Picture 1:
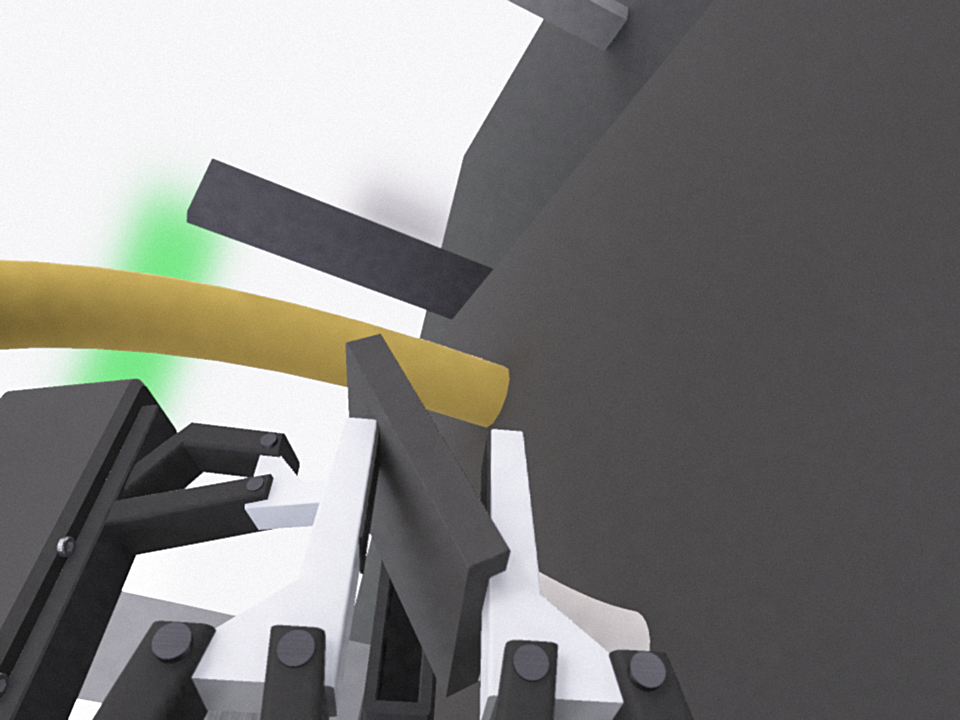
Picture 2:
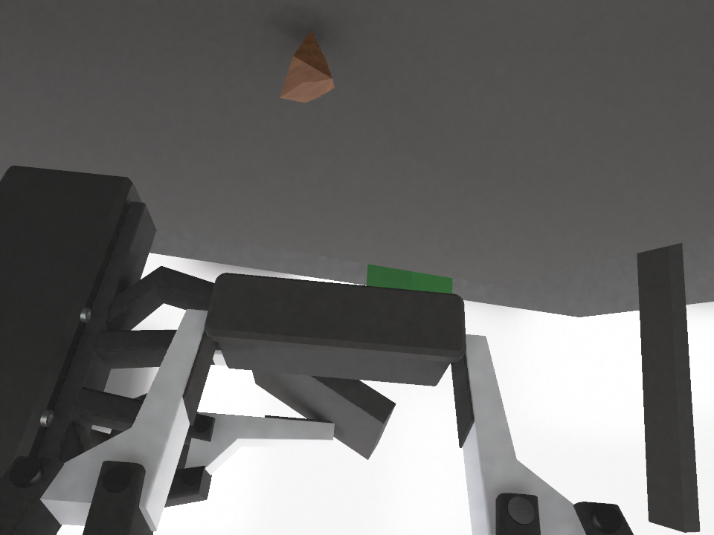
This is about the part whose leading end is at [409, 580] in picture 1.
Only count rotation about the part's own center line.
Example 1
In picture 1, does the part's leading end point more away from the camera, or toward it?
away
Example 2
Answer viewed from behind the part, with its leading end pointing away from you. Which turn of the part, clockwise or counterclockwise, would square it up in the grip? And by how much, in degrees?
clockwise, 29°
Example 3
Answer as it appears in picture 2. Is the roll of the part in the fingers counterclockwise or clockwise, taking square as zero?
clockwise
